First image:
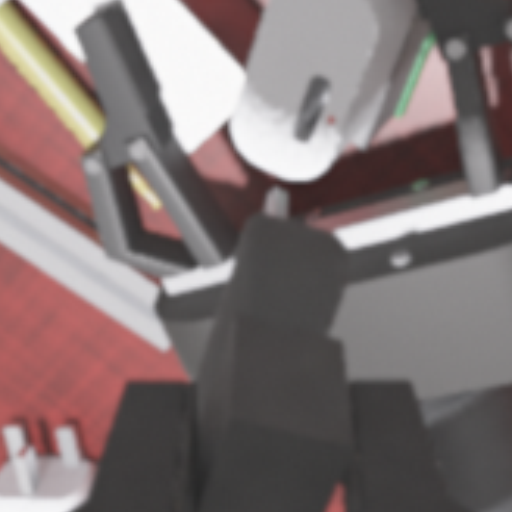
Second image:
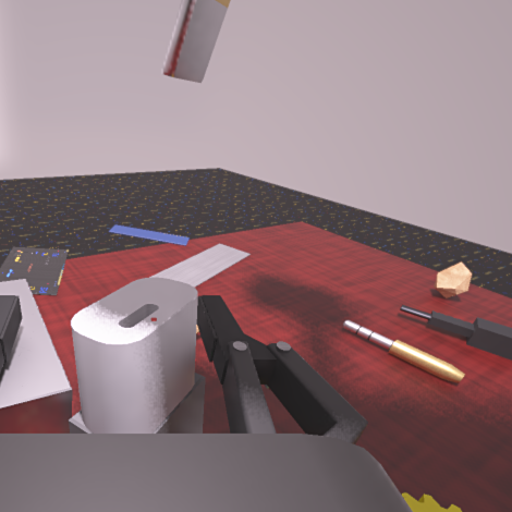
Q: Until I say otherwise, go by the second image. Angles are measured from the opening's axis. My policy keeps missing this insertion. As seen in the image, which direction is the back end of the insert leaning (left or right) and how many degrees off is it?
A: Right, 18 degrees
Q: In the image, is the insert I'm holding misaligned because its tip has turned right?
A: No
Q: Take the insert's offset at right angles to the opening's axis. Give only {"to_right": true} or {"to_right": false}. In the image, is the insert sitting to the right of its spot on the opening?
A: {"to_right": true}
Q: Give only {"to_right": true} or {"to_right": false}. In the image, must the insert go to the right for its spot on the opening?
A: {"to_right": false}
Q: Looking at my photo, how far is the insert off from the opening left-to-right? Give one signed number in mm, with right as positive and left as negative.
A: +12.0 mm
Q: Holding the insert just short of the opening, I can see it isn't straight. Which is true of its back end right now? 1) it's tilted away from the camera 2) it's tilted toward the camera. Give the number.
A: 2
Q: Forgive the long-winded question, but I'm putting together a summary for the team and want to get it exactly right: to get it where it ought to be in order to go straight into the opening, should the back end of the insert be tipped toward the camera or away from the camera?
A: Away
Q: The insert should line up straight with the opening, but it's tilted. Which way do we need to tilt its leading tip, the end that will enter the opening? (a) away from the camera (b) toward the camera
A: b
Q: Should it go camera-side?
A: No.
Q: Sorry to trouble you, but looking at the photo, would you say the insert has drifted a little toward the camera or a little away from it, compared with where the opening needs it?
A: toward
